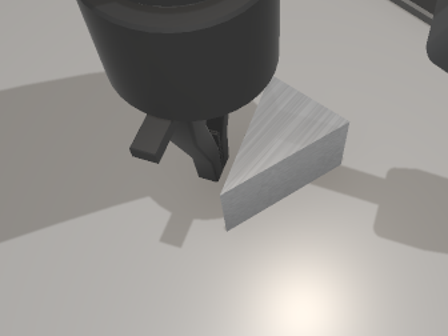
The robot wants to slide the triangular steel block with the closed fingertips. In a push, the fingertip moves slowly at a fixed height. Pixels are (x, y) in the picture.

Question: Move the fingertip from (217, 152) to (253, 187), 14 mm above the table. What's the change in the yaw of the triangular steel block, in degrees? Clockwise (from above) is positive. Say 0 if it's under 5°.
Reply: -23
